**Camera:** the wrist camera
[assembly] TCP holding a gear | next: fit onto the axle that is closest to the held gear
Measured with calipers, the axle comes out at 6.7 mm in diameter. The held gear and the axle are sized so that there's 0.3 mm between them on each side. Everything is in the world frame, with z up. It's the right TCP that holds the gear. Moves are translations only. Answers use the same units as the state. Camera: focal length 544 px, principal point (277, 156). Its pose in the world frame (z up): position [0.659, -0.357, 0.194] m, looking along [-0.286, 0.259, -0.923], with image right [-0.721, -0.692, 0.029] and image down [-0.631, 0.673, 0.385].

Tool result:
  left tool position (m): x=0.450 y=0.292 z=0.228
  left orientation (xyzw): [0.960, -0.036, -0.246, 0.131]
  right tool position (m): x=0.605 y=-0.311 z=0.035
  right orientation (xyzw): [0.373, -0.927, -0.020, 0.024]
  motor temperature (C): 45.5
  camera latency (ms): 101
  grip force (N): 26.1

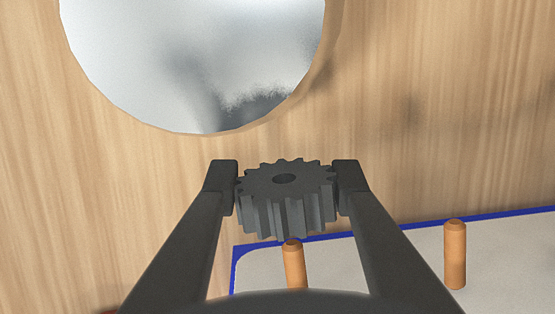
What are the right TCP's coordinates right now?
x=0.605 y=-0.311 z=0.035
